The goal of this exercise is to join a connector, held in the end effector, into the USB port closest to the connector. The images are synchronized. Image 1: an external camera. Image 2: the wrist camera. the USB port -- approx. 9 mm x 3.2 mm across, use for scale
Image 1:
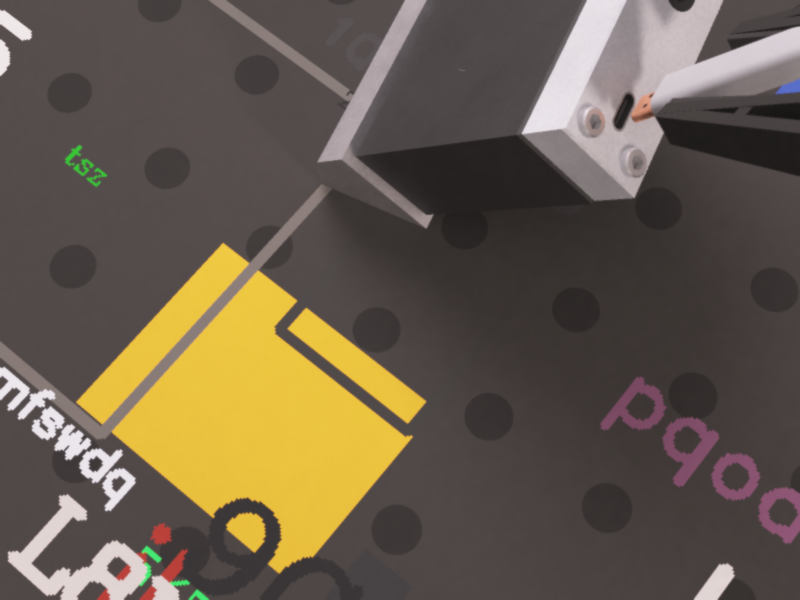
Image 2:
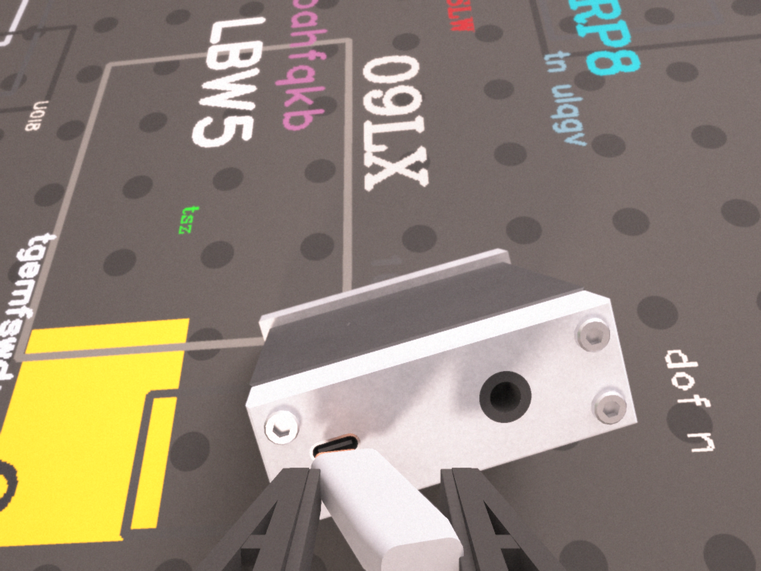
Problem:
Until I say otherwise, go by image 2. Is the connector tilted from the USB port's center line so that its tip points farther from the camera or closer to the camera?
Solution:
Farther
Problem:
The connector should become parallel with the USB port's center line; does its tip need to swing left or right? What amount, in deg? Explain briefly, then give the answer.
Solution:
Tip at (336, 457)
30 mm back along its center line: (387, 520)
If it were straight, that would be at (343, 537)
The difference has a component of 45.9 px right
At about 7.09 px/mm, that's 45.9 / 7.09 = 6.5 mm
Its back end leans asin(6.5 / 30) = 13° that way, so its tip points left
Answer: Right, 13°
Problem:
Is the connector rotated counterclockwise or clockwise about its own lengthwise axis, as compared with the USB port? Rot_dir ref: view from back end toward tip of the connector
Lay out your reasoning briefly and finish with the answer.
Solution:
Across its tip, its midline runs from (314, 459) to (357, 454)
Matched to the USB port, that would run from (315, 465) to (356, 449)
So it's rolled about 15° clockwise
Answer: Clockwise
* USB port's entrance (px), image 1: (623, 111)
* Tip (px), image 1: (638, 109)
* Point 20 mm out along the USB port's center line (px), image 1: (694, 101)
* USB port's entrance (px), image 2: (335, 448)
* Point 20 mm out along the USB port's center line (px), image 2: (339, 493)
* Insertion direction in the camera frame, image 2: [-0.10, -0.12, 0.99]
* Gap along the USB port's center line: 4.3 mm
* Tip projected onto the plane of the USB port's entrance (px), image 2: (335, 448)
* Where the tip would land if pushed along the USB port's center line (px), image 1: (624, 111)
